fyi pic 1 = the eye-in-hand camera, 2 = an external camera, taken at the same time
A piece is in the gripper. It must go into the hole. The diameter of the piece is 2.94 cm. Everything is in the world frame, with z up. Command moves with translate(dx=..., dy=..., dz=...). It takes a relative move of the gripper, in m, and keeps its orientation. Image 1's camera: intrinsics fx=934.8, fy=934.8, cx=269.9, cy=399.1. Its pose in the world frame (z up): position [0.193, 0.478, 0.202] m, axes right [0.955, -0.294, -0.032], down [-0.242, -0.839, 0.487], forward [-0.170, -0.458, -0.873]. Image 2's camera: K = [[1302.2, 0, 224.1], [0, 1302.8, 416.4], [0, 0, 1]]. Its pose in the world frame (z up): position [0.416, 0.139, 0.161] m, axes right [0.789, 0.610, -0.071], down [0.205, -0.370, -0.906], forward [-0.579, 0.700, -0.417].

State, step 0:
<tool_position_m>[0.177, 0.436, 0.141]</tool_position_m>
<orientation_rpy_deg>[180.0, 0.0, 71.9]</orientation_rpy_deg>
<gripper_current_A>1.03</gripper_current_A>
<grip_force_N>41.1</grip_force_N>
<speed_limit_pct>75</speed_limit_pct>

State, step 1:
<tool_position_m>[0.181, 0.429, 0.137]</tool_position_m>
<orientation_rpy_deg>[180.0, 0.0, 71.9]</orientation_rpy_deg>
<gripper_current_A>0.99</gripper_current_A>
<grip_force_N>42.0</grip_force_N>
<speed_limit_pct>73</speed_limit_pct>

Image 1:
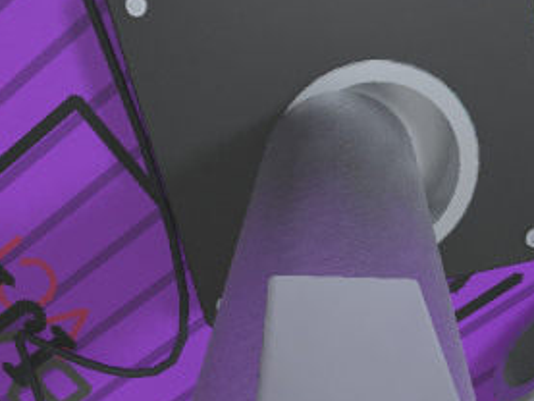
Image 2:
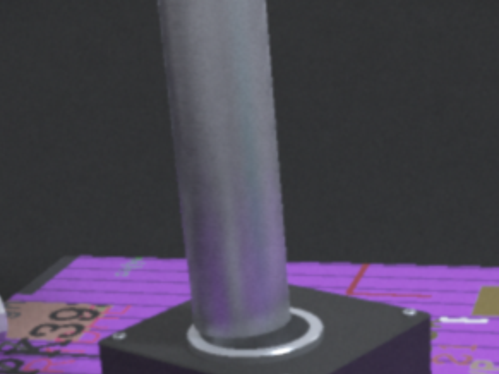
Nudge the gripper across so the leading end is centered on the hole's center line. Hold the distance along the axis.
translate(dx=0.006, dy=-0.002, dz=0.000)
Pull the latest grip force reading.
42.0 N
